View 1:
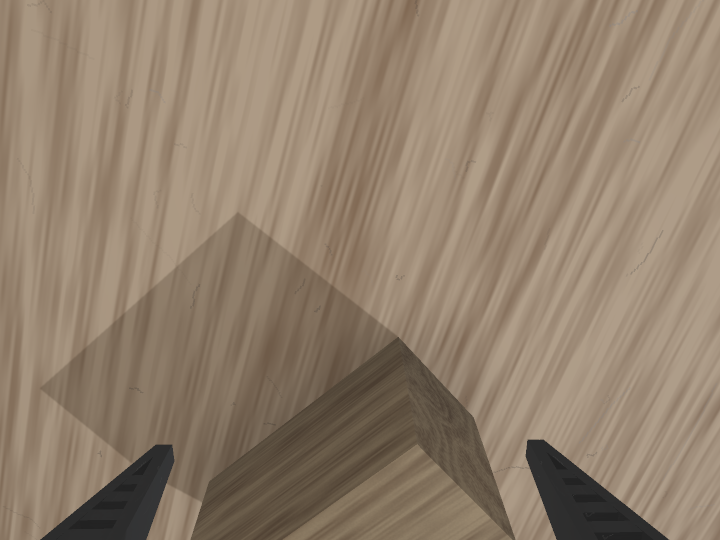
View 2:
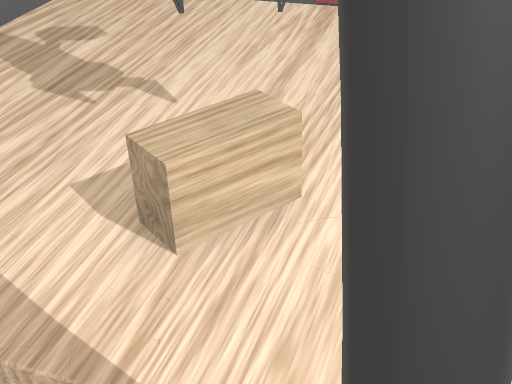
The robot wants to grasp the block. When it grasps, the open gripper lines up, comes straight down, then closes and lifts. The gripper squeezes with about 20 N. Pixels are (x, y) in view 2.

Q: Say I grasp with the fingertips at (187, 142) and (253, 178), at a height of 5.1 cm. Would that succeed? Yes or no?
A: Yes
